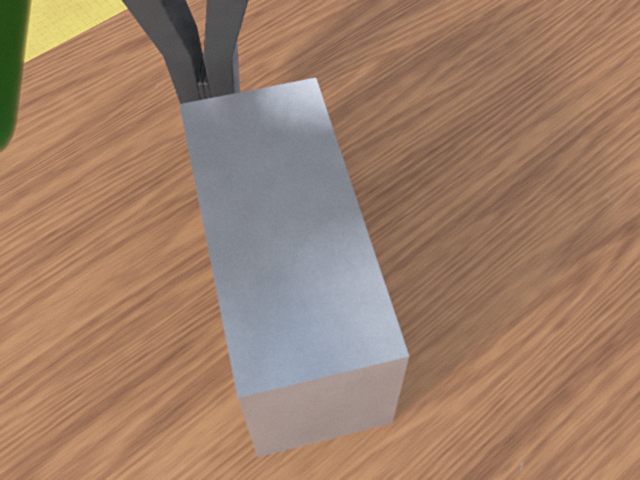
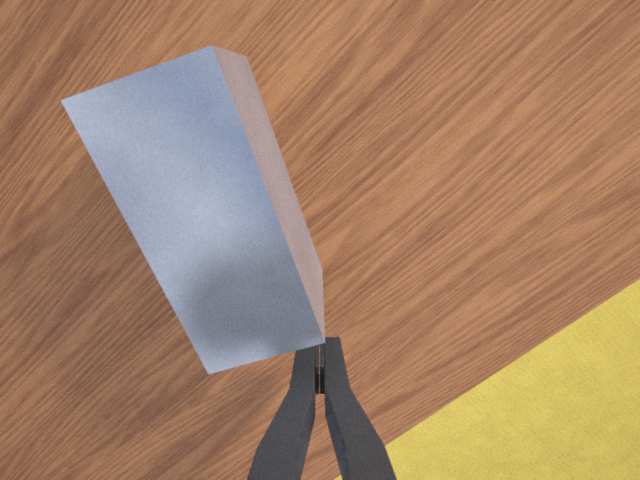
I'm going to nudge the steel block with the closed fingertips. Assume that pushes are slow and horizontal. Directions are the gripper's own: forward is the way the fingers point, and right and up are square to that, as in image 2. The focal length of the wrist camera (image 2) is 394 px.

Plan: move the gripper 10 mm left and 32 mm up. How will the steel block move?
It slides along with almost no turn.

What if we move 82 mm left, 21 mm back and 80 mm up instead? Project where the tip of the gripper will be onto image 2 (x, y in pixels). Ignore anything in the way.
(40, 182)

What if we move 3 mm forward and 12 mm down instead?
(319, 368)

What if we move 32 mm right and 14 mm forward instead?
(389, 330)

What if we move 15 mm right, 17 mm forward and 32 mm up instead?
(352, 264)

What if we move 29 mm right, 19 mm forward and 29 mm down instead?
(376, 373)
